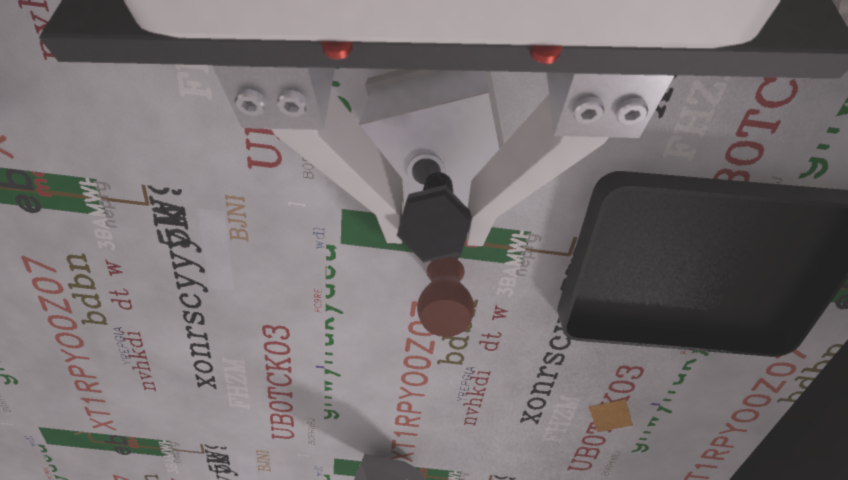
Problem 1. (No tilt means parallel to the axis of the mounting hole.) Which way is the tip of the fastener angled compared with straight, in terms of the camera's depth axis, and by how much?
Away from the camera, 18.4°
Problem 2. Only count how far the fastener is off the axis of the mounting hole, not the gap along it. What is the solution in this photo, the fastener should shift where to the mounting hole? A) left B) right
A
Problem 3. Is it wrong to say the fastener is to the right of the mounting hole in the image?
No
